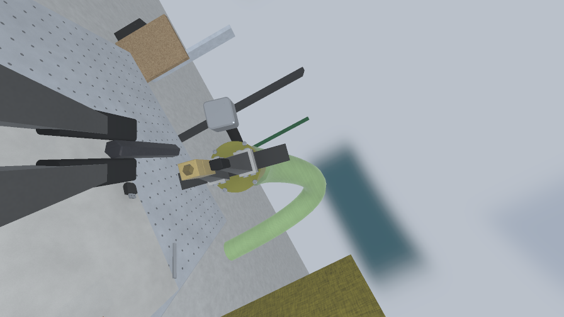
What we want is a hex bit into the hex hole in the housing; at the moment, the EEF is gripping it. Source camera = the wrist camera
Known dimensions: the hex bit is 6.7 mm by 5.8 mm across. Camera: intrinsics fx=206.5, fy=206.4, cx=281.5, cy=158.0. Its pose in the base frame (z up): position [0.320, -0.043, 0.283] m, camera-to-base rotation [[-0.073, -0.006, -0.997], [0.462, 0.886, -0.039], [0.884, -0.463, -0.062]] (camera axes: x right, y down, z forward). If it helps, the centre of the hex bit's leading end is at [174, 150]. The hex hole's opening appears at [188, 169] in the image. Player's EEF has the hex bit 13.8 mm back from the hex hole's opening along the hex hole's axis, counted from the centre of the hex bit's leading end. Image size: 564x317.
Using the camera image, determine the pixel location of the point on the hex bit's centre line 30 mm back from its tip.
[130, 149]

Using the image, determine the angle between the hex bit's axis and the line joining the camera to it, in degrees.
29°

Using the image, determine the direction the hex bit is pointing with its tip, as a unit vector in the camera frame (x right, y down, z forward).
[0.03, -0.02, 1.00]

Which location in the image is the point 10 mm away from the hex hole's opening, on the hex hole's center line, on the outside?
[179, 170]

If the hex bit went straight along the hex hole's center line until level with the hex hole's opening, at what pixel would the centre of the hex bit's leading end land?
[187, 152]

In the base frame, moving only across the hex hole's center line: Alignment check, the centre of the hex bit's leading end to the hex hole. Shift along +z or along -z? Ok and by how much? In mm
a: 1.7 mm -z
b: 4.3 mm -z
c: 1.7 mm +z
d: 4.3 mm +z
b

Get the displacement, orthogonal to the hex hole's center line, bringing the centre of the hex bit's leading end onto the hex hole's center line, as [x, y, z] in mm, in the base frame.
[0.2, 9.3, -4.3]

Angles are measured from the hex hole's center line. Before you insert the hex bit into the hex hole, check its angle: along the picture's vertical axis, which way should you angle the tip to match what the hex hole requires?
Down

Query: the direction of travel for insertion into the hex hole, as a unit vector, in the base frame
[-1.00, 0.00, -0.05]

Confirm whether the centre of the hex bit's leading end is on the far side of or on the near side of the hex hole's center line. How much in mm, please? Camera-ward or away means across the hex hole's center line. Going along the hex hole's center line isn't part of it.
far side, 0.8 mm

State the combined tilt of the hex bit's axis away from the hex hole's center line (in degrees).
3°
